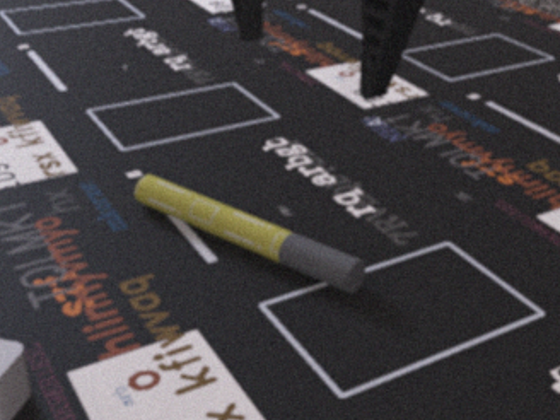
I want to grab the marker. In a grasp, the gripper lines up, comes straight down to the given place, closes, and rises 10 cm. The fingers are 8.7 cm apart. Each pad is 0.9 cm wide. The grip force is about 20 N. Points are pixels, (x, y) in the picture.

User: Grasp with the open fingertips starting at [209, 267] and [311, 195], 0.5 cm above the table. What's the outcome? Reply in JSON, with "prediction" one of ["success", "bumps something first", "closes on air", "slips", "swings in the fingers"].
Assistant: {"prediction": "success"}
